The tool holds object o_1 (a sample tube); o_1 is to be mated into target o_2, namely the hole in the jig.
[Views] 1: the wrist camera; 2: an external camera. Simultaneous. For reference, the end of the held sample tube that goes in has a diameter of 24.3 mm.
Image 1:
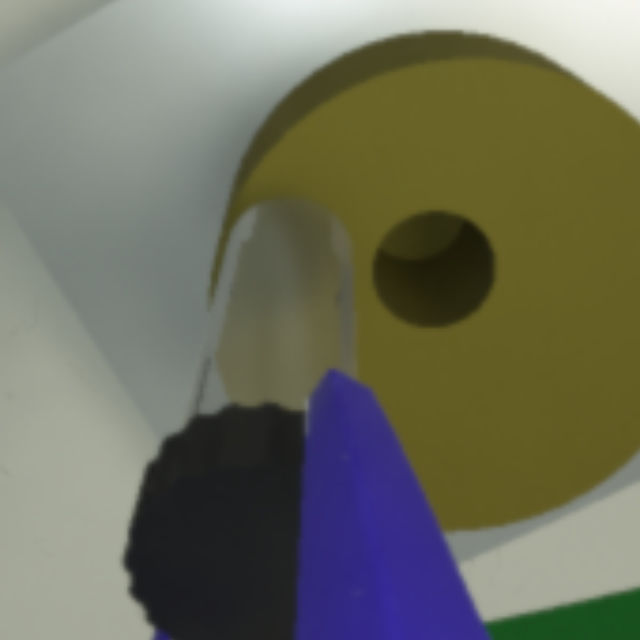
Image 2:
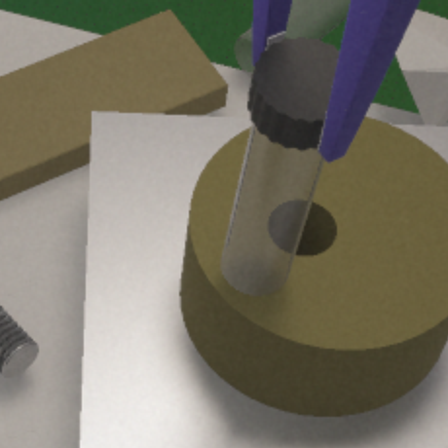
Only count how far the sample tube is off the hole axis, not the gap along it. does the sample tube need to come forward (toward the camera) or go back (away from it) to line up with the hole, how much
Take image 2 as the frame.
back, 26.4 mm
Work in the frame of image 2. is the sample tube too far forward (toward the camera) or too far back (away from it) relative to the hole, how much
too far forward, 26.4 mm
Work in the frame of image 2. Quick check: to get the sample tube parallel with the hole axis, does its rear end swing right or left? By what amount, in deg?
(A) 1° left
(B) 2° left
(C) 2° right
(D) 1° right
B
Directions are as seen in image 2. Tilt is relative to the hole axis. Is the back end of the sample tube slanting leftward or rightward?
It slants rightward.
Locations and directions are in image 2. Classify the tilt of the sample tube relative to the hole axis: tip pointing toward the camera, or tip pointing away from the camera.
away
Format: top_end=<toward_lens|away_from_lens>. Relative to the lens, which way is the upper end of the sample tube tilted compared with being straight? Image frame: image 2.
top_end=toward_lens
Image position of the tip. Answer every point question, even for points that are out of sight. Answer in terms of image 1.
(289, 254)
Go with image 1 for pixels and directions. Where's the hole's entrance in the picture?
(434, 270)
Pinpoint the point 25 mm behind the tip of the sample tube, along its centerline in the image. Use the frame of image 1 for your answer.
(283, 308)
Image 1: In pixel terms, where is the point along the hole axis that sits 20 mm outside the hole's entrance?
(446, 307)
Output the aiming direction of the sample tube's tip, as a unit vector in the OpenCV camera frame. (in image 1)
[0.00, -0.44, 0.90]
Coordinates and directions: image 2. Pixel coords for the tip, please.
(254, 267)
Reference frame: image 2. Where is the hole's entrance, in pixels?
(302, 227)
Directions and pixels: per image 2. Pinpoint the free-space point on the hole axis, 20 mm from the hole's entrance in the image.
(311, 192)
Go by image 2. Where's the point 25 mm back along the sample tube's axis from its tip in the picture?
(266, 225)
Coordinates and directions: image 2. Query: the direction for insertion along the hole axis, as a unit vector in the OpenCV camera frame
[-0.05, 0.43, 0.90]
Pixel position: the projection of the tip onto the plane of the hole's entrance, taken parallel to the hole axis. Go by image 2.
(252, 278)
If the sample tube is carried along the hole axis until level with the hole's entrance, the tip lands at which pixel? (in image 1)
(290, 244)
